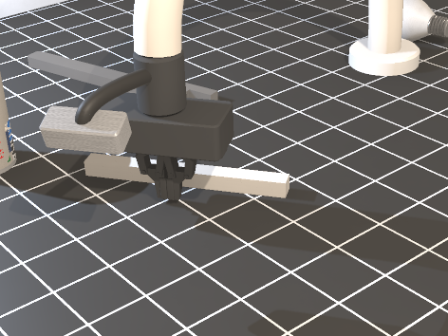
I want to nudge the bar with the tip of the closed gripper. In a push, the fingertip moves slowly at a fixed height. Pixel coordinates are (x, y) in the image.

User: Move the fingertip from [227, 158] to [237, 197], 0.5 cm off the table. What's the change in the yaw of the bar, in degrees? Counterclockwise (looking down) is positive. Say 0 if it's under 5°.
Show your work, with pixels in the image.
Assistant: In the image, it goes mostly down.
The center of mass is at [184, 174].
The push's line passes right of the center of mass.
Pushing down, right of the center of mass, turns it clockwise.
Answer: -20
